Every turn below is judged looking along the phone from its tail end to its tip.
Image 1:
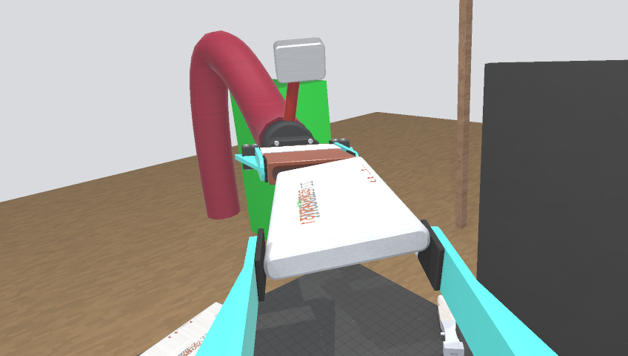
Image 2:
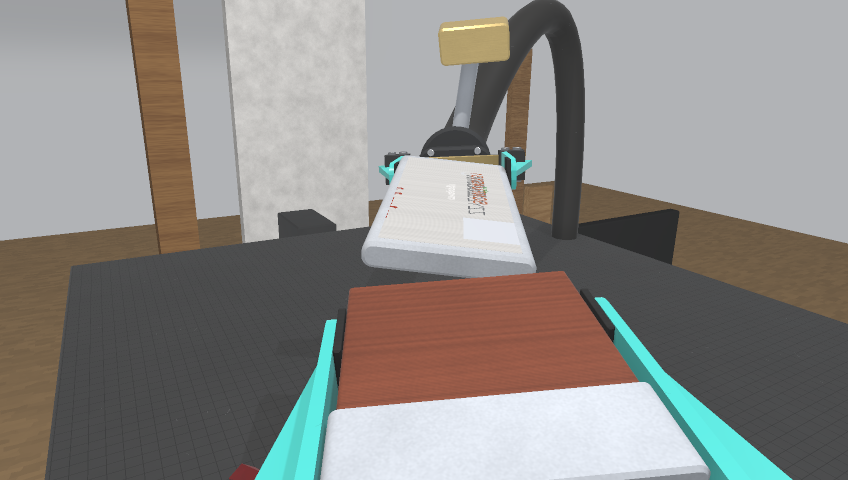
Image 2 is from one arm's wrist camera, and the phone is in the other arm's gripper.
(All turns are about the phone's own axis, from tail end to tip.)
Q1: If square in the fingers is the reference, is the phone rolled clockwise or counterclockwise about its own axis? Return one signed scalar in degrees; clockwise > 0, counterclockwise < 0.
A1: -9

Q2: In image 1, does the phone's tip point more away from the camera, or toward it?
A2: Away
